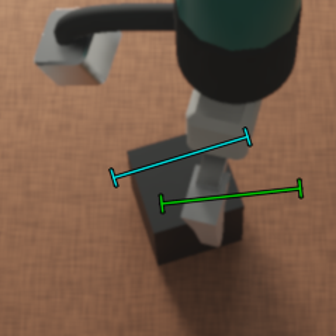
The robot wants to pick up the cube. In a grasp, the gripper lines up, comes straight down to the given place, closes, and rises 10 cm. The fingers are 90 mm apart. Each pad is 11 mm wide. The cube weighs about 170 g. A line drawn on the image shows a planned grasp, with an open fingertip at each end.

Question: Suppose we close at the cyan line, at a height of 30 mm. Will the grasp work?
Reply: Yes.
